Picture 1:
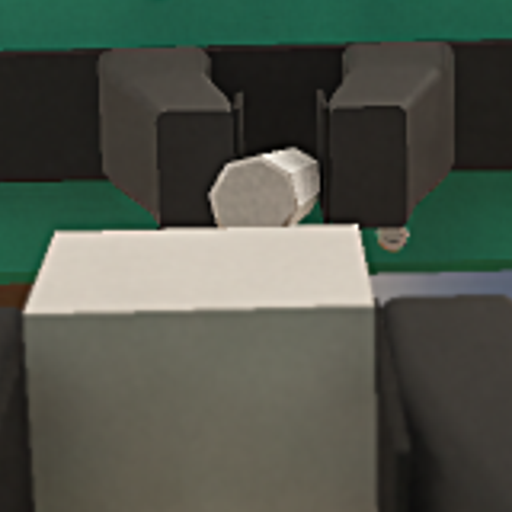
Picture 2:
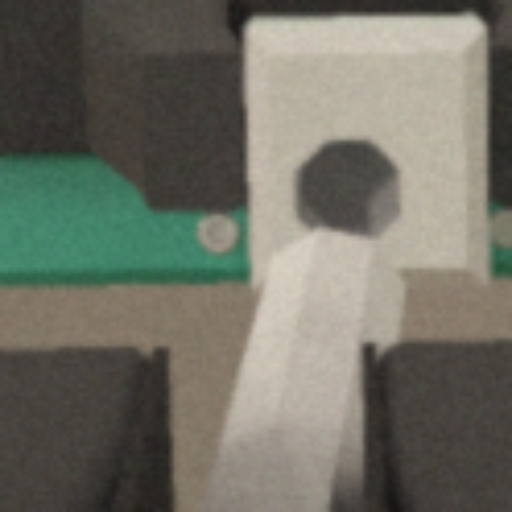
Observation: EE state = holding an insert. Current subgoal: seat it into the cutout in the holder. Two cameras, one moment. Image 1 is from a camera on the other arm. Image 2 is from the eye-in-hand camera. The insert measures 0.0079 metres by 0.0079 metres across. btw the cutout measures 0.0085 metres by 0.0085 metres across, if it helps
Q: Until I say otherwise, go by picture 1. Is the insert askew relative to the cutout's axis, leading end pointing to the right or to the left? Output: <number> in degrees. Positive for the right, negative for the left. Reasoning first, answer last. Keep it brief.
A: Leading end at (253, 200)
50 mm back along its center line: (283, 185)
If it were straight, that would be at (254, 111)
The difference has a component of 30.9 px to the right
At about 8.64 px/mm, that's 30.9 / 8.64 = 3.6 mm
Its rear end leans asin(3.6 / 50) = 4° that way, so its leading end points to the left
So: -4
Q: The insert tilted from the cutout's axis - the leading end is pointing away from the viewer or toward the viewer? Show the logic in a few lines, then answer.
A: Leading end at (253, 200)
50 mm back along its center line: (283, 185)
If it were straight, that would be at (254, 111)
The difference has a component of 72.4 px away from the viewer
At about 8.54 px/mm, that's 72.4 / 8.54 = 8.5 mm
Its rear end leans asin(8.5 / 50) = 10° that way, so its leading end points toward the viewer
So: toward
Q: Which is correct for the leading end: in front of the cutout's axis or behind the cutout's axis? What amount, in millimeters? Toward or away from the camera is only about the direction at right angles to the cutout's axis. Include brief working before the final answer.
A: Leading end at (253, 200), cutout at (238, 413)
Gap along the axis ≈ 64.1 mm
Pushed straight in, it lands at (252, 400)
Its miss has a component of 14.0 px toward the viewer
Scale that way ≈ 14.36 px/mm
Offset = 14.0 / 14.36 = 1.0 mm
So: in front, 1.0 mm
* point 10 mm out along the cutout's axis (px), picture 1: (239, 371)
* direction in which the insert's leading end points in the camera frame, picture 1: [-0.03, 0.12, -0.99]
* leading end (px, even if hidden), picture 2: (334, 294)
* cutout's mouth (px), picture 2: (348, 194)
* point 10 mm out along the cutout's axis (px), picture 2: (349, 208)
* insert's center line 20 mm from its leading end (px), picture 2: (309, 413)
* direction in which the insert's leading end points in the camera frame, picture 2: [0.03, -0.37, 0.93]
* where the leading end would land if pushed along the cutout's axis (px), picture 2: (336, 183)
